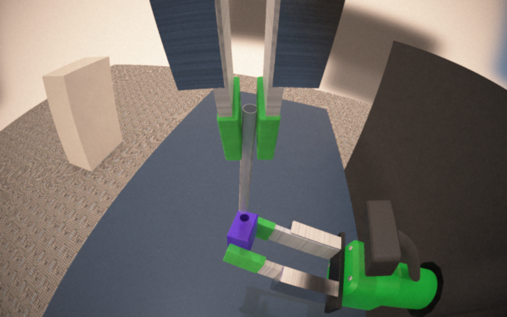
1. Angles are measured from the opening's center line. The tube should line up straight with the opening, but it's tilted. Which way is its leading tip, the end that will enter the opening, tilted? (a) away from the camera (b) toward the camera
a

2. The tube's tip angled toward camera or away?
away

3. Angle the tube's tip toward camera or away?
toward
